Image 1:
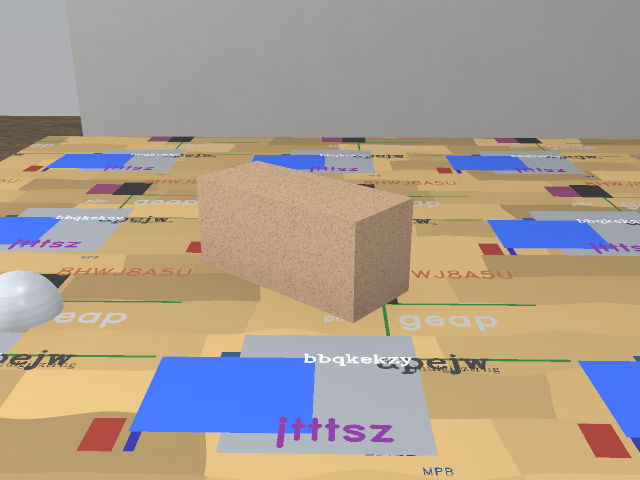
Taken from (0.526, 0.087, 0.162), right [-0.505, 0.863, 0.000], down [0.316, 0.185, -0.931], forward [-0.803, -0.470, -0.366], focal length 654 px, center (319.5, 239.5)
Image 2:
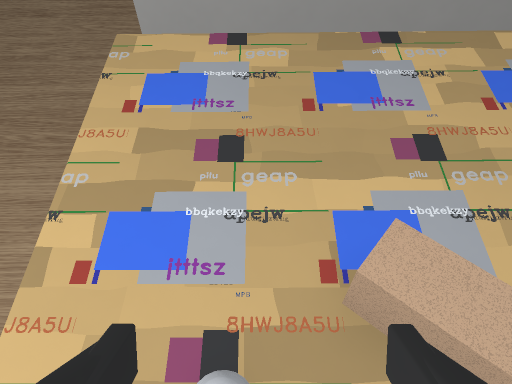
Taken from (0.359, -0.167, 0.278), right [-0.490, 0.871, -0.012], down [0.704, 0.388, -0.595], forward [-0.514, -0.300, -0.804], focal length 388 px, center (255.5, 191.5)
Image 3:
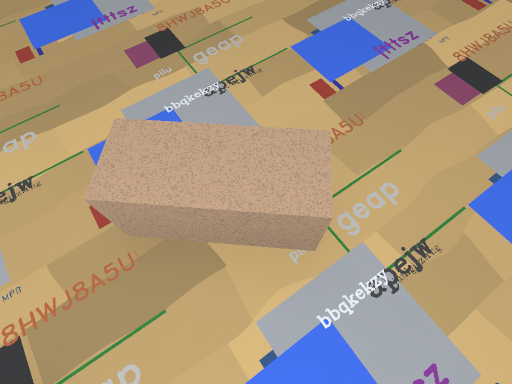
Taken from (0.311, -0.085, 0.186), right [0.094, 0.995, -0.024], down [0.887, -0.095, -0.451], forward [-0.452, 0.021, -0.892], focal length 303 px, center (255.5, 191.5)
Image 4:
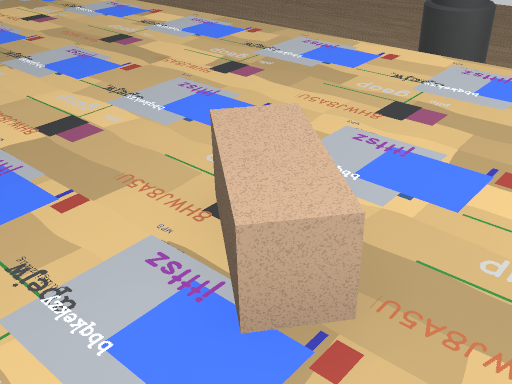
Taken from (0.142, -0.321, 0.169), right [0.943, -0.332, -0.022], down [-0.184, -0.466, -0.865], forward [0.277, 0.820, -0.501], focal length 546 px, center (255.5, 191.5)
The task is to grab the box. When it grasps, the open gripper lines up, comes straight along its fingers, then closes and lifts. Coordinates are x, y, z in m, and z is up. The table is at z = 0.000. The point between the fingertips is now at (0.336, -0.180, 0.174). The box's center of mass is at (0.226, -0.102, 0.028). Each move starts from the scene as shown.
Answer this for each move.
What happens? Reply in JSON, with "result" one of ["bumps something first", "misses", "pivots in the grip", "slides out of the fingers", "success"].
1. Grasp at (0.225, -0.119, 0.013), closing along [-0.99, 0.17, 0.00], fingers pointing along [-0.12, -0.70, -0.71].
{"result": "success"}
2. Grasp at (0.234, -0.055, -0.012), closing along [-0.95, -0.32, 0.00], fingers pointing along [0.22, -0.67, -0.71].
{"result": "bumps something first"}
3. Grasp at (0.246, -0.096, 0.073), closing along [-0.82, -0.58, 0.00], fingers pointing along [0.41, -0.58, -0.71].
{"result": "misses"}
